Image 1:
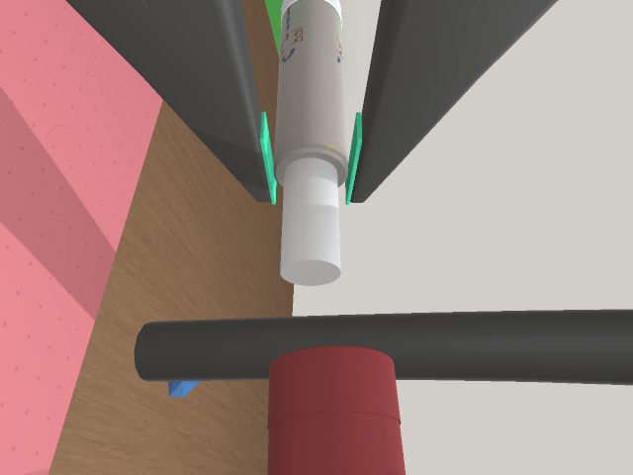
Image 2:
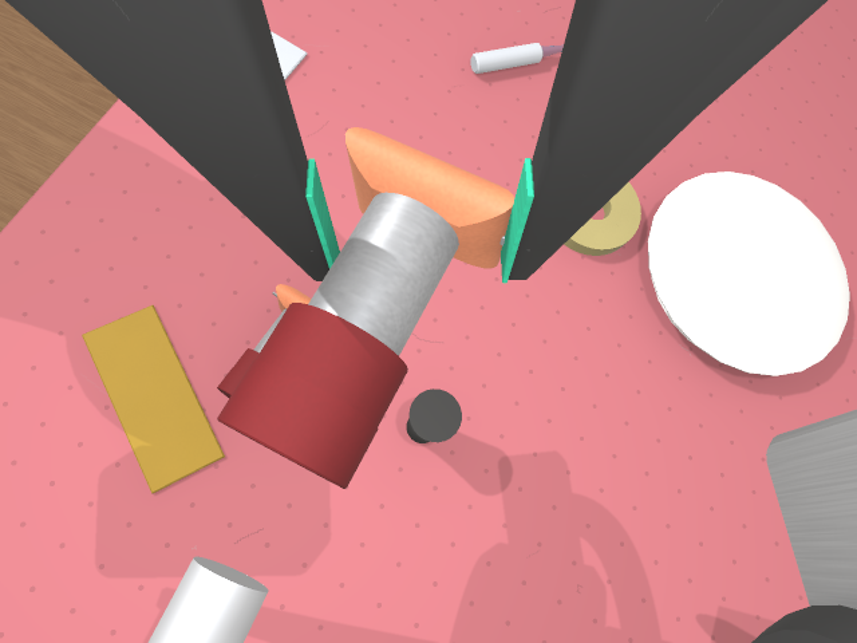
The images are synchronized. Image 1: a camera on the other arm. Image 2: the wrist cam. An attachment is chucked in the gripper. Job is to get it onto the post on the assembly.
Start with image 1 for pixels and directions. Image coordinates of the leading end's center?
[331, 366]

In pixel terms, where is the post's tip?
[310, 273]

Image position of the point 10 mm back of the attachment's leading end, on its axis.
[333, 424]

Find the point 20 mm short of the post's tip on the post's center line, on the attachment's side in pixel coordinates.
[310, 374]

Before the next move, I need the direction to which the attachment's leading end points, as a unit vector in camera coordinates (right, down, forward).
[-0.03, -0.84, 0.55]

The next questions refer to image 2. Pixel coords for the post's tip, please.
[231, 574]

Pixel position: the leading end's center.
[281, 455]

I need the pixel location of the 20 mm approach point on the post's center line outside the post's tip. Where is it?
[294, 450]

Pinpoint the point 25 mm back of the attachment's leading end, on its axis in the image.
[360, 319]

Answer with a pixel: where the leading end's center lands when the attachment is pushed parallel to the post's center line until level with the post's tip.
[220, 573]

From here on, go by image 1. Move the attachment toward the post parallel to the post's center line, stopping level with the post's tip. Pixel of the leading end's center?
[329, 274]

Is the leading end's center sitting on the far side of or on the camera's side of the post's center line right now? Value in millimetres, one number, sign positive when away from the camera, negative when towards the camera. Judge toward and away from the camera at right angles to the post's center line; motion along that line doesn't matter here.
0.6

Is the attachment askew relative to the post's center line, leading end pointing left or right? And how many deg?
1° left

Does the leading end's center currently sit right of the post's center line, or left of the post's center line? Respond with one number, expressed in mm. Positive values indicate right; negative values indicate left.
3.8

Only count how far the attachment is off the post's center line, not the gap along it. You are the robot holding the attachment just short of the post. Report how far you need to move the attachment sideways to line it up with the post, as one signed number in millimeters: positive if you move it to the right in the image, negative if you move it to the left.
-3.8 mm

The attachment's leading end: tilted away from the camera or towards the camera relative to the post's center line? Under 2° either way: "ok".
away

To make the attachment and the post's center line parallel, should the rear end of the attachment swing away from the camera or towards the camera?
away
